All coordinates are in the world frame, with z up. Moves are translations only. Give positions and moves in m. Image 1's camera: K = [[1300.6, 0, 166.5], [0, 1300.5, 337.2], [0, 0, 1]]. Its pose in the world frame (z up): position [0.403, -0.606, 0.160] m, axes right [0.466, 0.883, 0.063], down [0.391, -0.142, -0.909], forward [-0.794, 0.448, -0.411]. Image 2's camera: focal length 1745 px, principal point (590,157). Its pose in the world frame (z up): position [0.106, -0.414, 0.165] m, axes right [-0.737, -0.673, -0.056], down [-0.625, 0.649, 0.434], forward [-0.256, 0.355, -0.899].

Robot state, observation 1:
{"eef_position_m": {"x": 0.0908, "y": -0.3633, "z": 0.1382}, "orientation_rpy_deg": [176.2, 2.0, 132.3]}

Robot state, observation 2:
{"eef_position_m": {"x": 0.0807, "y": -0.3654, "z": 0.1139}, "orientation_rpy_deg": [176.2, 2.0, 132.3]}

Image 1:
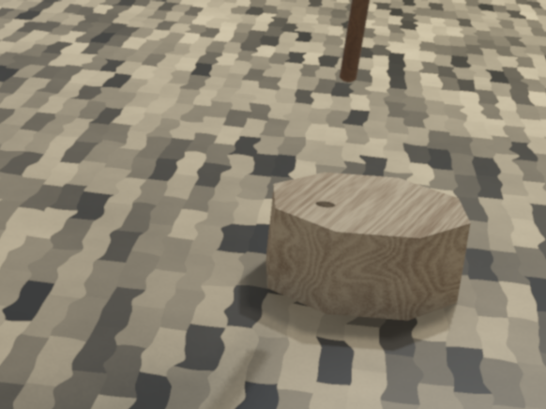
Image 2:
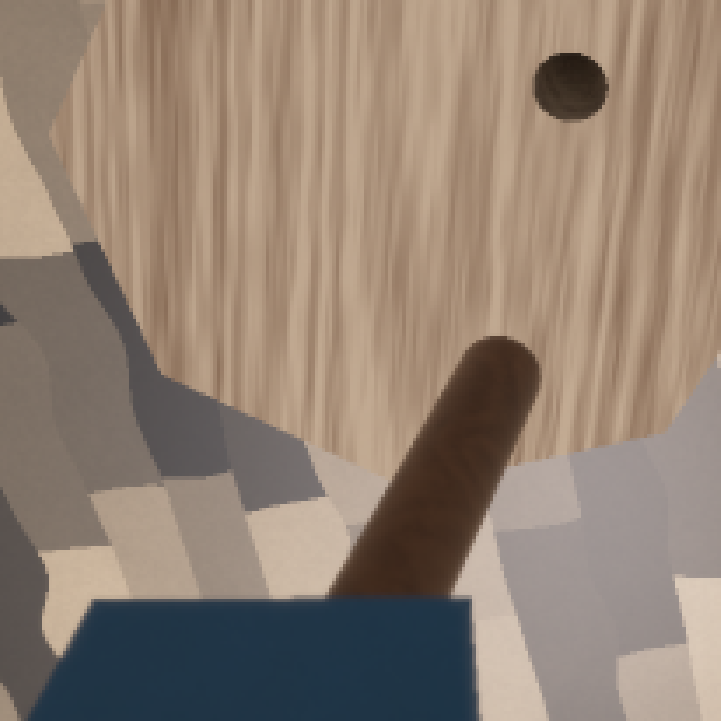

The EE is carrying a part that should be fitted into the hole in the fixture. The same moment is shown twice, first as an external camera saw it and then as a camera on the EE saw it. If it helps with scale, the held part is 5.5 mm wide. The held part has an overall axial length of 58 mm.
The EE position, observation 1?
{"x": 0.0908, "y": -0.3633, "z": 0.1382}
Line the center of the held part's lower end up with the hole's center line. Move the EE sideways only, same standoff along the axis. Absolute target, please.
{"x": 0.0812, "y": -0.3686, "z": 0.1139}
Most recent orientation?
[176.2, 2.0, 132.3]
